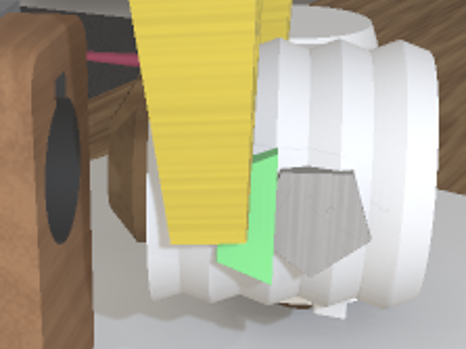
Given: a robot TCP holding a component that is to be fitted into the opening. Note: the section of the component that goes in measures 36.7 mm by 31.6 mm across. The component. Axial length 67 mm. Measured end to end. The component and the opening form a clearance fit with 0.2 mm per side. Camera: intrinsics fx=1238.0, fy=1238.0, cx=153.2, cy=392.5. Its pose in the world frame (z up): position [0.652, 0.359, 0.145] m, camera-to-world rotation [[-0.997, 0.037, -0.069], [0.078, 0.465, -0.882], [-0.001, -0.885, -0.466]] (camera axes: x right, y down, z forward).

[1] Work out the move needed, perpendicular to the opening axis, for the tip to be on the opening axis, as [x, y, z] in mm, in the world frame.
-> [1.2, 4.5, 0.5]
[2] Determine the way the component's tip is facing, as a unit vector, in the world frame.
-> [0.99, -0.16, 0.00]
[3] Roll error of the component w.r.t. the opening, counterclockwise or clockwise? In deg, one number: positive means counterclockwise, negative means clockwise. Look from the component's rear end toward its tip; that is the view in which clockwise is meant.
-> 0
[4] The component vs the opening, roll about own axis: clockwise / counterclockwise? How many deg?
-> 0°
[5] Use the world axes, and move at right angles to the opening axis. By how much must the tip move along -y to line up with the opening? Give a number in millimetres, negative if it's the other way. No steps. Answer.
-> -4.5
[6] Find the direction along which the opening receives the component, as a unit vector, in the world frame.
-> [0.97, -0.25, 0.00]
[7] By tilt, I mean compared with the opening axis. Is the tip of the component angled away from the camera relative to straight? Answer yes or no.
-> no
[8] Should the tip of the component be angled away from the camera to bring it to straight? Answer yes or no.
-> yes
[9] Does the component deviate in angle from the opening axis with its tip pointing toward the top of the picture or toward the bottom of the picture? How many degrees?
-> Down, 2°
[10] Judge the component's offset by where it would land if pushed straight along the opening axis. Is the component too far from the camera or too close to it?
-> Too far from the camera, by 4.5 mm.
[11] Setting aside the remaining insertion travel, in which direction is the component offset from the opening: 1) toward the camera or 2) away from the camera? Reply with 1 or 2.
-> 2
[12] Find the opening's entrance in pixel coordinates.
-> (63, 171)
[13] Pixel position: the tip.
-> (112, 169)
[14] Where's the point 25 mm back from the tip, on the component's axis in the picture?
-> (224, 172)
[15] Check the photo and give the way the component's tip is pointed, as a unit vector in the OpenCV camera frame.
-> [-1.00, -0.04, 0.08]
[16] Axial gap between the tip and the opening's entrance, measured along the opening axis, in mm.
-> 9.9 mm
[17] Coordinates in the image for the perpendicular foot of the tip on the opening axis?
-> (107, 173)
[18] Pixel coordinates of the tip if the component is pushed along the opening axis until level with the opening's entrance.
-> (68, 167)
